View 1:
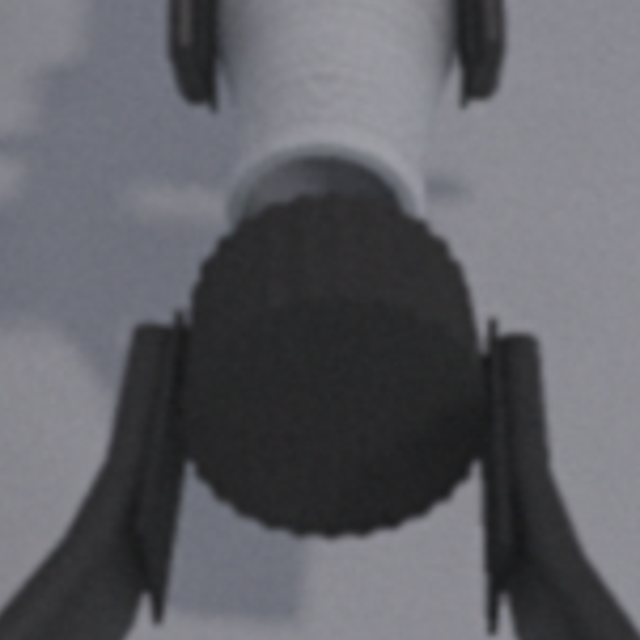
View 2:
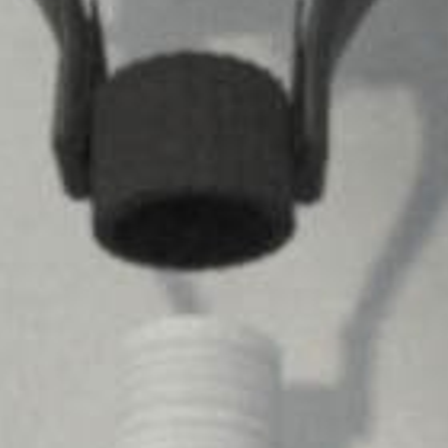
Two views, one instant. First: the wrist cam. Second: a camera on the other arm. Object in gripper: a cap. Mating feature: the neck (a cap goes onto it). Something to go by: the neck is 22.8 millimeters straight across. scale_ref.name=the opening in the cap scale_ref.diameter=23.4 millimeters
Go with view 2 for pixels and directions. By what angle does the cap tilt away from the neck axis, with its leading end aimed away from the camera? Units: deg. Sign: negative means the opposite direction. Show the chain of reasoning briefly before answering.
Leading end at [194, 233]
10 mm back along its center line: [192, 166]
If it were straight, that would be at [197, 173]
The difference has a component of 7.2 px towards the camera
At about 4.38 px/mm, that's 7.2 / 4.38 = 1.6 mm
Its back end leans asin(1.6 / 10) = 9° that way, so its leading end points away from the camera
So: 9
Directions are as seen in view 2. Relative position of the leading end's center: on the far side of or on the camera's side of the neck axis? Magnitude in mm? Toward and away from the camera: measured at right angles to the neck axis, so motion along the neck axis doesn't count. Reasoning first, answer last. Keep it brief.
View 2: leading end at [194, 233], neck at [201, 354]
View 1: leading end at [331, 315], neck at [323, 221]
Let g be the gap along the axis, d the offset away from view 2's camera, and s the offset to the right in view 2
s ≈ -1.8 mm
In view 2 it looks 16.9 mm out along the axis: 0.89 g - 0.45 d = 16.9
In view 1 it looks 9.7 mm out along the axis: 0.64 g + 0.76 d + 0.1 s = 9.7
Solving: g = 17.9 mm, d = -2.1 mm
So: 2.1 mm to the camera's side
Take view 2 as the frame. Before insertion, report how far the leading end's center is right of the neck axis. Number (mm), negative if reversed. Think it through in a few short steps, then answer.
Leading end at [194, 233], neck at [201, 354]
Gap along the axis ≈ 17.9 mm
Pushed straight on, it lands at [188, 346]
Its miss has a component of 12.6 px left
Scale that way ≈ 7.2 px/mm
Offset = 12.6 / 7.2 = 1.8 mm
So: -1.8
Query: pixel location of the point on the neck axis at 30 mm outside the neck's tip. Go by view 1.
[309, 414]
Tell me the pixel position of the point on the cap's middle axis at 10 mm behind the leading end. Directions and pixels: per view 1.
[333, 371]
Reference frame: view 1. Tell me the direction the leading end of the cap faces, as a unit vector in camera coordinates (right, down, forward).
[-0.04, -0.59, 0.80]
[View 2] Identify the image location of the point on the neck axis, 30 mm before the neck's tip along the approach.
[209, 170]
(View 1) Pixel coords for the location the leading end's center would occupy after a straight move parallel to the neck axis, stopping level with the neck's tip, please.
[337, 206]
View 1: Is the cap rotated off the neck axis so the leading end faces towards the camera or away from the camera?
Away
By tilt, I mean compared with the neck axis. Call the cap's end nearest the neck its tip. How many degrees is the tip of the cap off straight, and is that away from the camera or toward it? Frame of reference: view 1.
10°, away from the camera
